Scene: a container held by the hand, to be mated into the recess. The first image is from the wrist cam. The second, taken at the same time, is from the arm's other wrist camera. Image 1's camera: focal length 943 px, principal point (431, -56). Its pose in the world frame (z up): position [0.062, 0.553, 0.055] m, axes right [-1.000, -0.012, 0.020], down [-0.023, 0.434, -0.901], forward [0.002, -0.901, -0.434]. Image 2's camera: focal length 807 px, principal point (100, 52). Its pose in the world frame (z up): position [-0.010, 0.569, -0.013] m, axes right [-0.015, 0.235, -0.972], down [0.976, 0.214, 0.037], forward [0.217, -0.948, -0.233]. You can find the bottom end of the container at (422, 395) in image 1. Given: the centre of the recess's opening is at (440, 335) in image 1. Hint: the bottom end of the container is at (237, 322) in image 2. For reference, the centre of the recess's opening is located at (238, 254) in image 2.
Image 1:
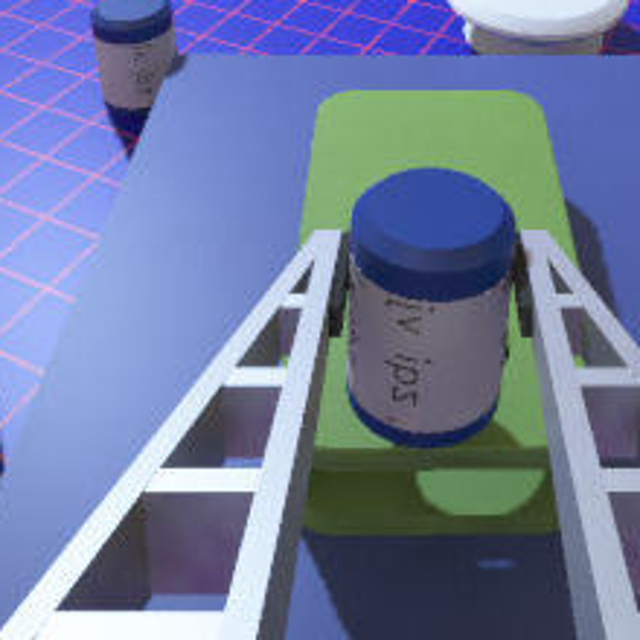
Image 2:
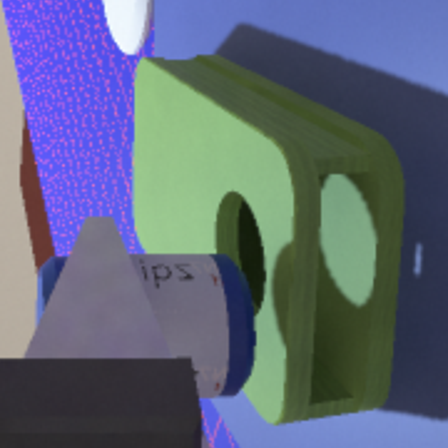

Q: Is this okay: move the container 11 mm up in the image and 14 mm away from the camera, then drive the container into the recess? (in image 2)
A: No. Swing the container's rear end 4.7 deg down in the image and 4.5 deg toward the camera, pivoting on its leading end. Then make that move, and push it straight in.
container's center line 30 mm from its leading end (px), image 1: (433, 223)
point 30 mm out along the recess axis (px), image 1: (445, 194)
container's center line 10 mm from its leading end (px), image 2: (178, 324)
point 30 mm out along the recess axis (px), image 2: (83, 270)
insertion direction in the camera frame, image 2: [0.97, -0.04, 0.23]
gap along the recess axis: 8 mm
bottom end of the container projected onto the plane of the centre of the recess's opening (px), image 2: (280, 317)
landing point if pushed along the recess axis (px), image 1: (422, 430)
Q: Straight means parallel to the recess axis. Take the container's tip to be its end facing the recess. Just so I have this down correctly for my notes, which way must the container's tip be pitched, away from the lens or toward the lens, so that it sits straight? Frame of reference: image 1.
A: Away
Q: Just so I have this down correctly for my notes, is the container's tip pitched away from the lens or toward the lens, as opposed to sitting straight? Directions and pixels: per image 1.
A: Toward
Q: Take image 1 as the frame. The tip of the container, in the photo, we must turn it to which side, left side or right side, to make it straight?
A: right
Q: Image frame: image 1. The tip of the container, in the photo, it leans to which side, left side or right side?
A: left
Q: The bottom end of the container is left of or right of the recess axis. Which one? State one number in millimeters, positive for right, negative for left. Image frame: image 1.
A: -3
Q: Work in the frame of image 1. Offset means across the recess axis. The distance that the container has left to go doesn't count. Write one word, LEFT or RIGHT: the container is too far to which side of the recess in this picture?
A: LEFT
